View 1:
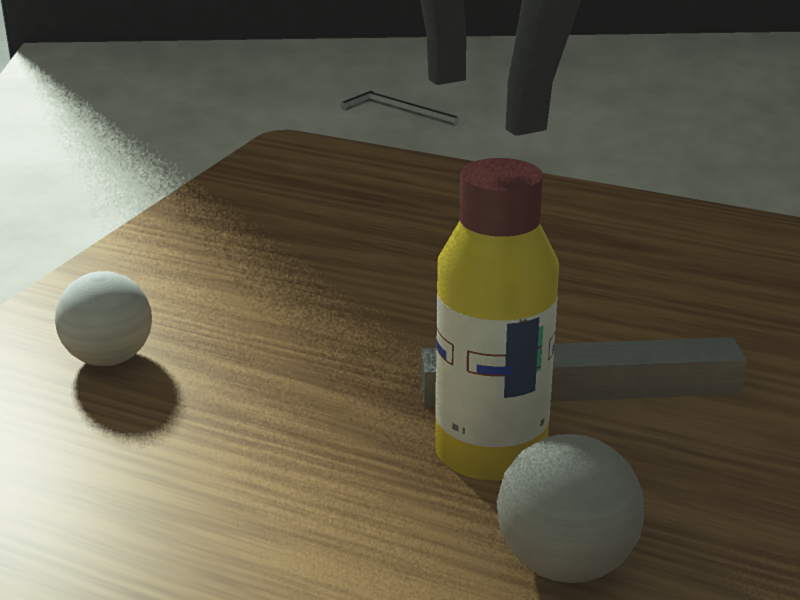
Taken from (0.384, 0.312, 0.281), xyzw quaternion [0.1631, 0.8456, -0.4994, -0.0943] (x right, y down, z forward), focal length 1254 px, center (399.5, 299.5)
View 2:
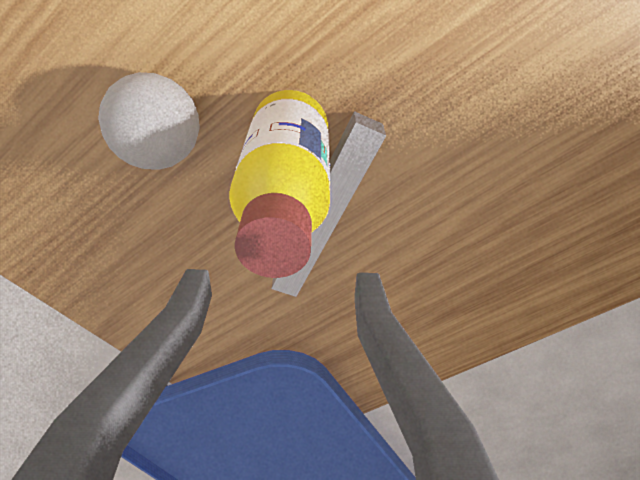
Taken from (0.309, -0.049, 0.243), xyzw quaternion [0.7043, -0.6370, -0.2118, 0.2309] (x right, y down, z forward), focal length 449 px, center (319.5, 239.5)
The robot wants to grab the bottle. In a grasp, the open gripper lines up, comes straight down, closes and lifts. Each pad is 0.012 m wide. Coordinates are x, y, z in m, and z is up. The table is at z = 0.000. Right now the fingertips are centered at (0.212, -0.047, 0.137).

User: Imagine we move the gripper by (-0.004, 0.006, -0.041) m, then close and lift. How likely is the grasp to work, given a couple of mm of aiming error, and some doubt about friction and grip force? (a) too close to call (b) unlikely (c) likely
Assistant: c

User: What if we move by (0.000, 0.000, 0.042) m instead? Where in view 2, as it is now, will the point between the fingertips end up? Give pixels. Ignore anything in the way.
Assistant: (270, 403)

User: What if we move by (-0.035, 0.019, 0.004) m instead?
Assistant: (224, 361)
